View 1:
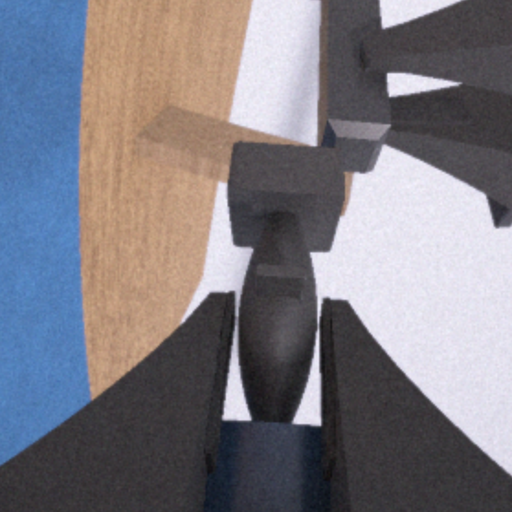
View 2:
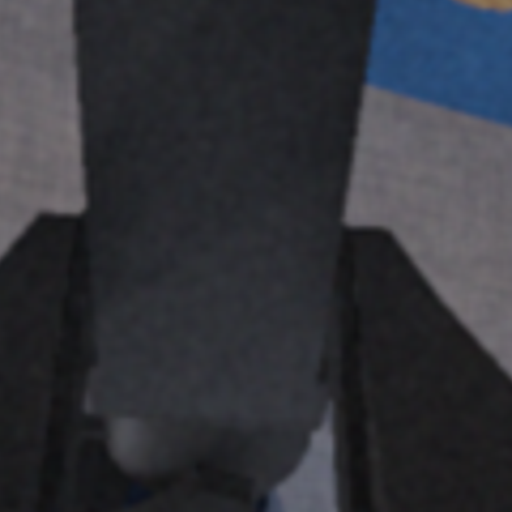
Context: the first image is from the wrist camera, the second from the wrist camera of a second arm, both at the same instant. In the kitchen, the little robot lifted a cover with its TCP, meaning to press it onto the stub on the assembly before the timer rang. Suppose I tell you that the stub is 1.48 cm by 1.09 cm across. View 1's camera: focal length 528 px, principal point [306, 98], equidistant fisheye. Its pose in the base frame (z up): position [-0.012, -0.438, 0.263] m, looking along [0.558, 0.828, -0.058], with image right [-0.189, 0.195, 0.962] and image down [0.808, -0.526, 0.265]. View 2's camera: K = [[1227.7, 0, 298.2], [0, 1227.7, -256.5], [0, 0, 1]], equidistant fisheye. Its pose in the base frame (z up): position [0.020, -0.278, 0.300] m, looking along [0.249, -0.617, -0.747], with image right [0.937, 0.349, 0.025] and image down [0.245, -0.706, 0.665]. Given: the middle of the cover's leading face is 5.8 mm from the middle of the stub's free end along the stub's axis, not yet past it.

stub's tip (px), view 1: [351, 156]
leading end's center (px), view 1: [286, 179]
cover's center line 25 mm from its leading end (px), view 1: [277, 323]
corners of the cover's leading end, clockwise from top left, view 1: [232, 139], [345, 147], [330, 211], [238, 204]
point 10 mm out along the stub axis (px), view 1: [352, 206]
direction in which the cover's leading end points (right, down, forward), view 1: [0.03, -0.77, 0.64]
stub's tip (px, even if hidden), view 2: [208, 367]
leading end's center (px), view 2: [211, 291]
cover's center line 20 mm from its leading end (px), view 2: [206, 404]
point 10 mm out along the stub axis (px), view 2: [206, 427]
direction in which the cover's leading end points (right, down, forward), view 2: [0.07, -0.87, -0.49]
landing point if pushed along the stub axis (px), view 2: [212, 252]
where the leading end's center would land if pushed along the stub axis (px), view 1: [288, 150]
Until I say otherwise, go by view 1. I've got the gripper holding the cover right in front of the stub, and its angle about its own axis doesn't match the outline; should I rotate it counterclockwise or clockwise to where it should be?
Rotate it 2° clockwise.
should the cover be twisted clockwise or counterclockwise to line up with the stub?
clockwise
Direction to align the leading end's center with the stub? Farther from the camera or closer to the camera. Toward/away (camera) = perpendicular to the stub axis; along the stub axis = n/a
farther
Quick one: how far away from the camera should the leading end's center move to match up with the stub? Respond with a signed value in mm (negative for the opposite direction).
1
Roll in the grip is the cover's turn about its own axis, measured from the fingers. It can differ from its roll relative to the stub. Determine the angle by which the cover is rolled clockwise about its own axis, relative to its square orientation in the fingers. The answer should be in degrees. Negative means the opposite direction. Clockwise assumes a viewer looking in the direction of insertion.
0
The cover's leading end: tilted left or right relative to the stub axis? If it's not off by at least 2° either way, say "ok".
ok
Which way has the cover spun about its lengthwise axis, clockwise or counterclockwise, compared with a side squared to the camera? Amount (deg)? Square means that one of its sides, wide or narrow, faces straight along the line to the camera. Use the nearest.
0°
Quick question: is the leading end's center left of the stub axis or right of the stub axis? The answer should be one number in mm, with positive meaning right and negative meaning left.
-11
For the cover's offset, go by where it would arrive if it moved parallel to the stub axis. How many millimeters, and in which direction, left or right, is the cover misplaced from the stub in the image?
11 mm, left
